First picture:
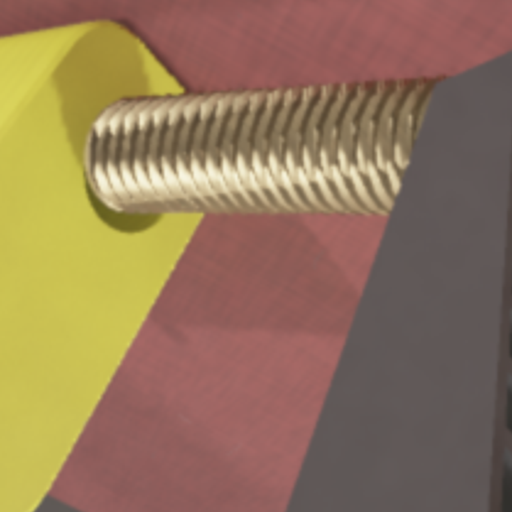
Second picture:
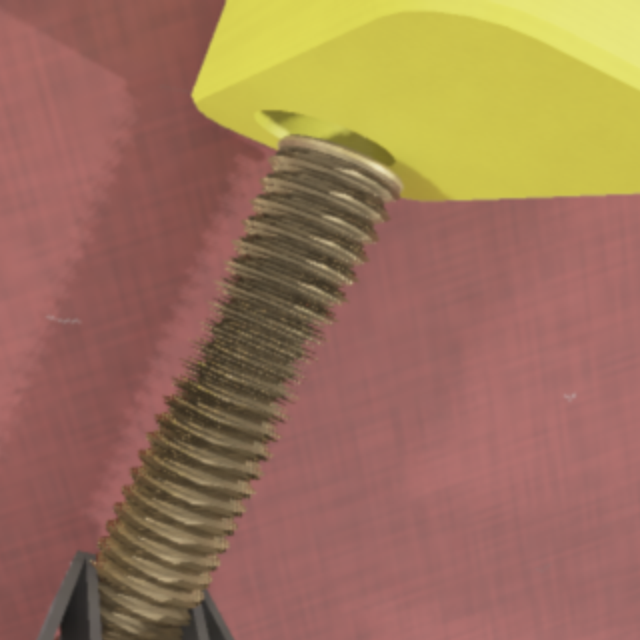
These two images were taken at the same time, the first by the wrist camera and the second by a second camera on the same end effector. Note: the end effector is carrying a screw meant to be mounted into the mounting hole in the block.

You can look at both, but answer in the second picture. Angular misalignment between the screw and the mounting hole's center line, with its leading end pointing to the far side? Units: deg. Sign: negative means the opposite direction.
1

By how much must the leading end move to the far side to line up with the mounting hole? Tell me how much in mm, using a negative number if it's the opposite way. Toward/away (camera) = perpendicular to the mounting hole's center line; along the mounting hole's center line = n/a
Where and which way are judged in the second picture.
-2

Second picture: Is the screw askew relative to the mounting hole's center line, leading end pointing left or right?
Right
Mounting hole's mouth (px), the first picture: (134, 171)
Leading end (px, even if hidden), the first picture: (127, 154)
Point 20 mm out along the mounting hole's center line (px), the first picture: (214, 167)
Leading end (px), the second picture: (341, 161)
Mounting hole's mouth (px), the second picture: (323, 139)
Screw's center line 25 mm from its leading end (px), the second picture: (266, 321)
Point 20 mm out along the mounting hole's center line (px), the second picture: (268, 273)
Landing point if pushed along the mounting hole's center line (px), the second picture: (345, 150)
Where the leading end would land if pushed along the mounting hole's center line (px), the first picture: (121, 154)

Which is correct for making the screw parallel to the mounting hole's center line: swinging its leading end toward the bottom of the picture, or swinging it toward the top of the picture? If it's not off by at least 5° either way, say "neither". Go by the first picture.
neither

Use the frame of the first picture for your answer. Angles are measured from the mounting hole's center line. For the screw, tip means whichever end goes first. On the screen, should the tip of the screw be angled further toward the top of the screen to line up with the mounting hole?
No
